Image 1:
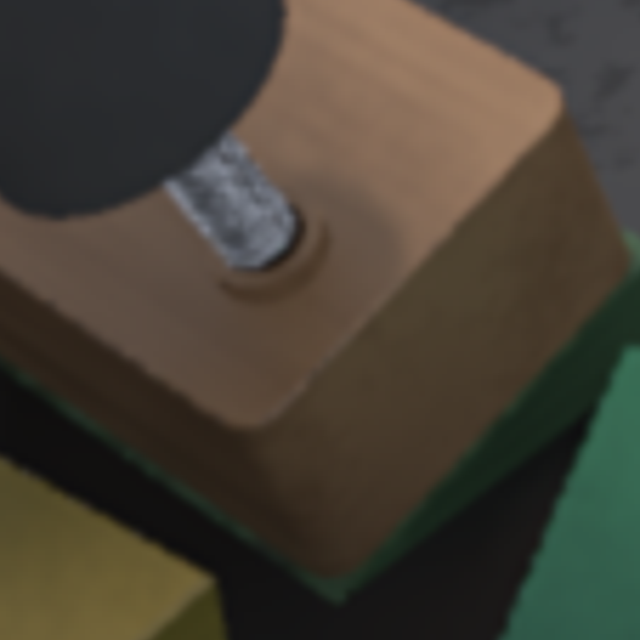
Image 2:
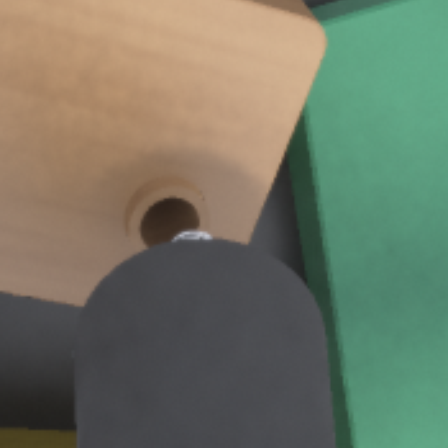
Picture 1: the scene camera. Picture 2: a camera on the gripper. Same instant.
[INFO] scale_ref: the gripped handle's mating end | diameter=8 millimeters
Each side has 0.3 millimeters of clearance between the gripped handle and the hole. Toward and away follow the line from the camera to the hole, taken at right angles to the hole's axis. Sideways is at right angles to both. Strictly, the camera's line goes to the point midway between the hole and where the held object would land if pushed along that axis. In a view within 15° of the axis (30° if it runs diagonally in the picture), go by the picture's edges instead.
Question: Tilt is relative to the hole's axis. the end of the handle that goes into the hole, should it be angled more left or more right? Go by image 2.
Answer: left

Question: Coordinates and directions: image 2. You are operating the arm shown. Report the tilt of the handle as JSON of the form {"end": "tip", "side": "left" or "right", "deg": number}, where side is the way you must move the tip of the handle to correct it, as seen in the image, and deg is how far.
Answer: {"end": "tip", "side": "left", "deg": 11}

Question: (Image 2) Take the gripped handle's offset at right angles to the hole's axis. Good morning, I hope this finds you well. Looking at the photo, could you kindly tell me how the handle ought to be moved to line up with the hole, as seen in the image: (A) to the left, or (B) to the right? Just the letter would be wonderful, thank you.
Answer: A

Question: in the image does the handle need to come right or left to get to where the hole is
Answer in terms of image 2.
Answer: left

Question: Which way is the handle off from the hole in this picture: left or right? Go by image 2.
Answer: right

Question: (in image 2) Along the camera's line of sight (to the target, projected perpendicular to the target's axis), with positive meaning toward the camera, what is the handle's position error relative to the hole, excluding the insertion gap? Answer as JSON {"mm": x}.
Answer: {"mm": -3.2}

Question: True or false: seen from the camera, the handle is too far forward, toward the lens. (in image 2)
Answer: False

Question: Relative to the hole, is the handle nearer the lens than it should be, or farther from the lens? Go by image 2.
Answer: Farther

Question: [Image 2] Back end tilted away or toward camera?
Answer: toward

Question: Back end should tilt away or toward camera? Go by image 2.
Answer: away
